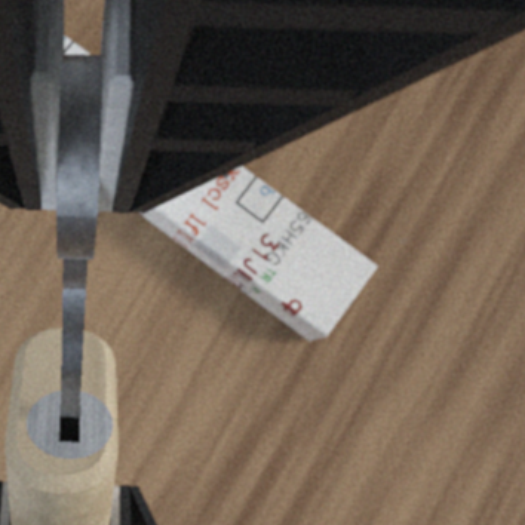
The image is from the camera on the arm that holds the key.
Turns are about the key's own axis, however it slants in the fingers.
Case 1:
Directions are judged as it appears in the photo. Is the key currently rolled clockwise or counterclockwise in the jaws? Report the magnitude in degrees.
0.0°
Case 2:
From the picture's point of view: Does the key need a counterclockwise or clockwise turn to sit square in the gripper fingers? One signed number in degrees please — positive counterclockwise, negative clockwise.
0.0
